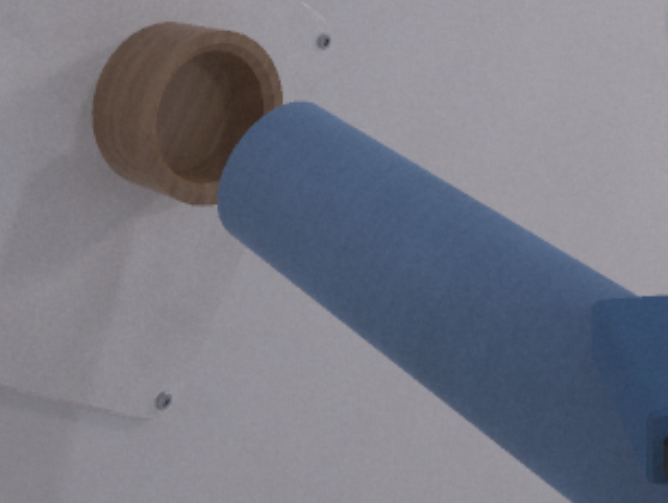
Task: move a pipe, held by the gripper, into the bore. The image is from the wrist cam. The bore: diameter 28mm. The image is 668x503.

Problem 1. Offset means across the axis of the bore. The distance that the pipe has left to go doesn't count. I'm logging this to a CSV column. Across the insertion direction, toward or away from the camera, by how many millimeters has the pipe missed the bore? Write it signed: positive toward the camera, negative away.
8.5

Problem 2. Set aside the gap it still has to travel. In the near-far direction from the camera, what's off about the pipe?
It's too near the camera.

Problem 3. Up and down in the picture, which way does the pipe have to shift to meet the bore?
Up

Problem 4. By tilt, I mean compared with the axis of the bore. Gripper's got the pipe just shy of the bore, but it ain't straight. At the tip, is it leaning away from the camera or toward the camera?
Toward

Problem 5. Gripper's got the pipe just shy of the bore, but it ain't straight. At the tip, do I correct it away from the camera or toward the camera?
Away

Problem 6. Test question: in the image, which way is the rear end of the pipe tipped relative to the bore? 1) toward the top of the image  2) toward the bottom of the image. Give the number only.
2

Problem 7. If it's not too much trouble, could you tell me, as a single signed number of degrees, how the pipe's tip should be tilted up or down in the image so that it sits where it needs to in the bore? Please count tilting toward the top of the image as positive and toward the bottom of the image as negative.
-14°
